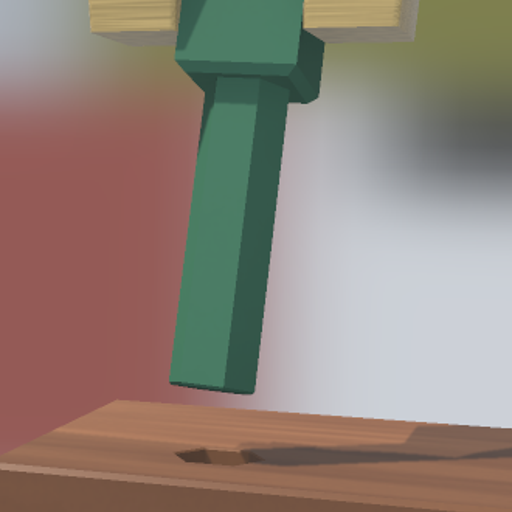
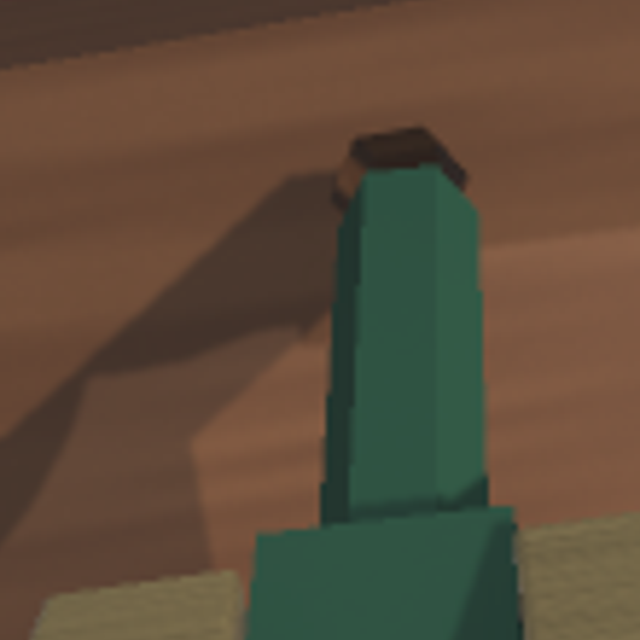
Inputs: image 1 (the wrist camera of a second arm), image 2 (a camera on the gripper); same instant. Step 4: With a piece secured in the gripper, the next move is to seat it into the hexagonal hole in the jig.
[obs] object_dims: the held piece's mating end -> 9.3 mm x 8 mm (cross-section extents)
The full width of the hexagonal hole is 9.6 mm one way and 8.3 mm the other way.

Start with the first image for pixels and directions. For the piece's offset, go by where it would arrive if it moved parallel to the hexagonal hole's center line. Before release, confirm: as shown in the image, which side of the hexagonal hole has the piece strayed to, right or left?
Left
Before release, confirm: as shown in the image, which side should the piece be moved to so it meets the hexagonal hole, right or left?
Right
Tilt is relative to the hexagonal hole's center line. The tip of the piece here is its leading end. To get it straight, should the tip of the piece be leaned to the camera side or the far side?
Lean it 10° to the far side.
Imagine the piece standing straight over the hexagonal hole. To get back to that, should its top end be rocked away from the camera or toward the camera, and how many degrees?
Toward the camera, 10 degrees.
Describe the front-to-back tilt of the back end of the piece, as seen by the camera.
Leaning away from the camera
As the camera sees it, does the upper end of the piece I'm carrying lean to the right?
Yes
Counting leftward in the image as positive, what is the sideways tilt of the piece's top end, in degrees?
-5°
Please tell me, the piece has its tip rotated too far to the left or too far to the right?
Too far to the left.
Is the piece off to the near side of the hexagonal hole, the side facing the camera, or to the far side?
near
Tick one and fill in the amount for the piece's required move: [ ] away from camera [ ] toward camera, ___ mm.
Away from camera, 1 mm
